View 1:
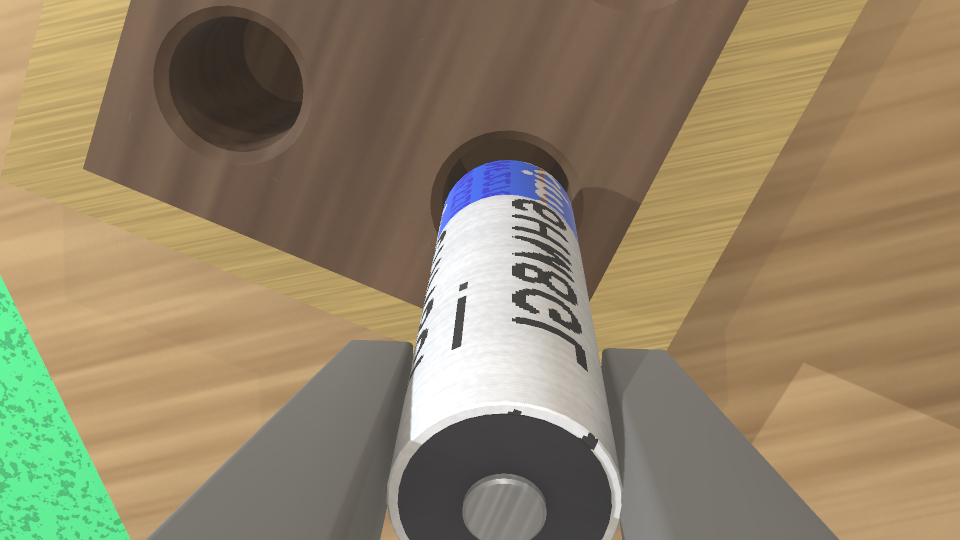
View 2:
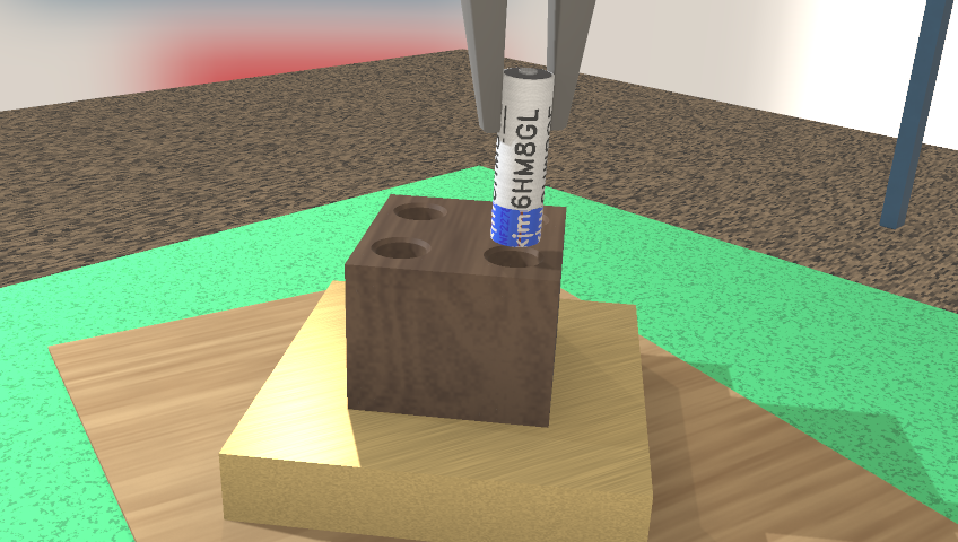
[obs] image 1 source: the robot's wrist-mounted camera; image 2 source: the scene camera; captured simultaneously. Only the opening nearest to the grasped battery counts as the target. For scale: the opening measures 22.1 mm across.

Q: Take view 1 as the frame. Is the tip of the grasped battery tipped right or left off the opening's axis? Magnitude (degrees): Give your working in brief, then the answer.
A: Tip at (507, 222)
50 mm back along its center line: (505, 387)
If it were straight, that would be at (504, 370)
The difference has a component of 2.3 px right
At about 9.25 px/mm, that's 2.3 / 9.25 = 0.2 mm
Its back end leans asin(0.2 / 50) = 0° that way
Final answer: 0 degrees
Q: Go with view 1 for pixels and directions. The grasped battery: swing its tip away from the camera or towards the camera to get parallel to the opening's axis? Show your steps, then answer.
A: If it were straight, the grasped battery would be seen about 19° from end-on
It's seen about 21° from end-on
Its back end leans 21 - 19 = 2° away from the camera, so its tip points towards the camera
Final answer: away
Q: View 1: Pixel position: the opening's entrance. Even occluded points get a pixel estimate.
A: (506, 206)
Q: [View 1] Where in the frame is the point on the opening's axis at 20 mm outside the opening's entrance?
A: (505, 246)
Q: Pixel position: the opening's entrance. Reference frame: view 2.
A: (513, 256)
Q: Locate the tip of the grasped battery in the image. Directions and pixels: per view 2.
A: (515, 238)
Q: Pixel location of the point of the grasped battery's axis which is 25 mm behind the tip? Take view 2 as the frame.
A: (519, 181)
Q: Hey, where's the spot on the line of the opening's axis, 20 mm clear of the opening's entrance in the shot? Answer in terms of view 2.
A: (516, 211)
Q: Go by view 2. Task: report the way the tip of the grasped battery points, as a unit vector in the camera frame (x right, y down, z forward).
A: [-0.05, 0.91, 0.42]
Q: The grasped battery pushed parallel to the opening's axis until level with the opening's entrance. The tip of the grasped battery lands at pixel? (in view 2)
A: (514, 256)
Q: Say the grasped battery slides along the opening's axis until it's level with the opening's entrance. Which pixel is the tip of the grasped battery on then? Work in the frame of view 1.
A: (508, 206)
